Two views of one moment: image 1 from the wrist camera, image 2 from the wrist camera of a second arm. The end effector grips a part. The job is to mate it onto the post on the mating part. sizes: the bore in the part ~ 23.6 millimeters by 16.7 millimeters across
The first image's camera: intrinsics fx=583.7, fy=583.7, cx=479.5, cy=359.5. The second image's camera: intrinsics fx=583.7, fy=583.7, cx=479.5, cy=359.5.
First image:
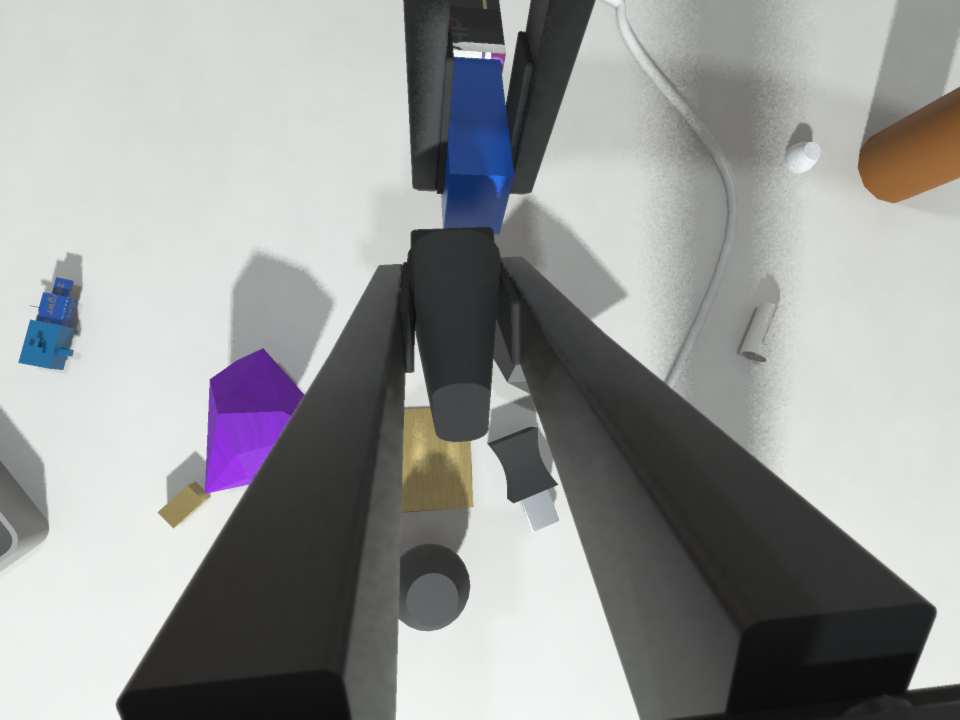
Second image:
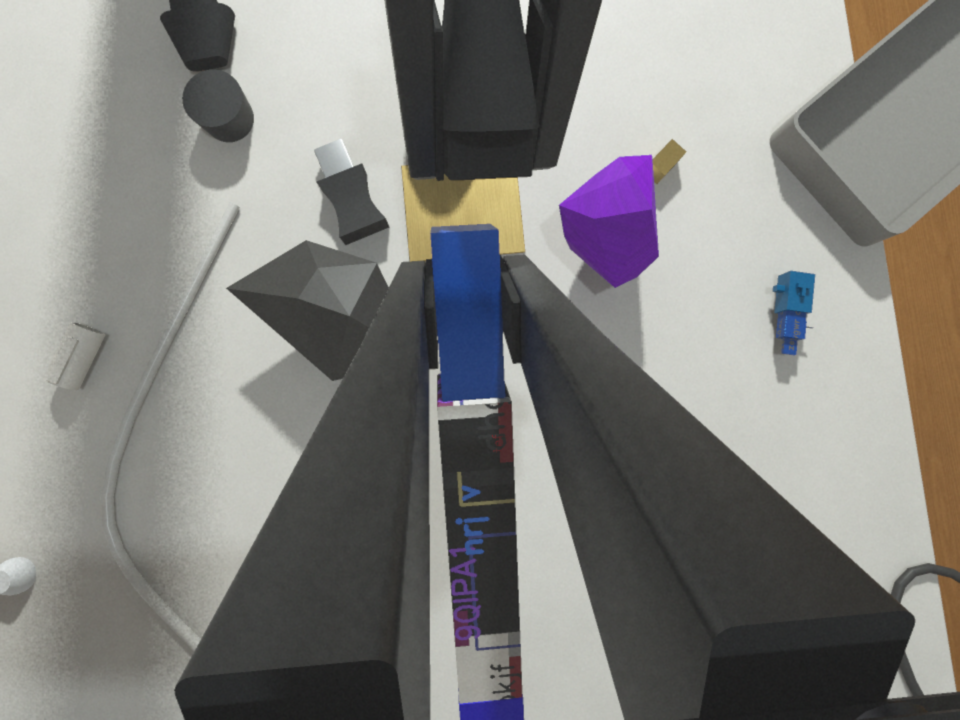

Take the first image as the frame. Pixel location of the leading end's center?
(452, 266)
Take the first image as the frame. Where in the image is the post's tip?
(476, 206)
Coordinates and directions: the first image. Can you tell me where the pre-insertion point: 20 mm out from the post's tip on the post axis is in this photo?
(482, 275)
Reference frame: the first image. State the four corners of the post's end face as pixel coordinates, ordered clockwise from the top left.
(449, 173), (514, 176), (499, 234), (443, 233)
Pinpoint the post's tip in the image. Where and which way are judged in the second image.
(462, 227)
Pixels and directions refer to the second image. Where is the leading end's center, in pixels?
(482, 171)
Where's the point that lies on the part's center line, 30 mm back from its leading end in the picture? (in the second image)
(479, 30)
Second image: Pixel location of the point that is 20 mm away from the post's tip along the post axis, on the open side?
(457, 137)
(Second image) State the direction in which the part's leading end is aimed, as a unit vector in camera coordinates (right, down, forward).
[0.02, 0.91, 0.42]
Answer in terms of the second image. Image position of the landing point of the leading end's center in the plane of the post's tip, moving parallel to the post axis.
(484, 224)
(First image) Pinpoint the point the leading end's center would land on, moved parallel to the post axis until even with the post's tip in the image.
(450, 225)
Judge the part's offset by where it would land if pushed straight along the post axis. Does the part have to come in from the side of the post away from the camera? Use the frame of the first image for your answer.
Yes
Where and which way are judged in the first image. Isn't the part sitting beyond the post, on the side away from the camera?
Yes
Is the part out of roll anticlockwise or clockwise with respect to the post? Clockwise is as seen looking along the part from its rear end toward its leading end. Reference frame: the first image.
anticlockwise
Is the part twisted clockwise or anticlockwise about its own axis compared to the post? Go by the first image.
anticlockwise
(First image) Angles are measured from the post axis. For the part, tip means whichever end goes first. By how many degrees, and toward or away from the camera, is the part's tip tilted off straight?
9 degrees, away from the camera.
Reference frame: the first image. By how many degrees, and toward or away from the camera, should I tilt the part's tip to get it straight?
9 degrees, toward the camera.
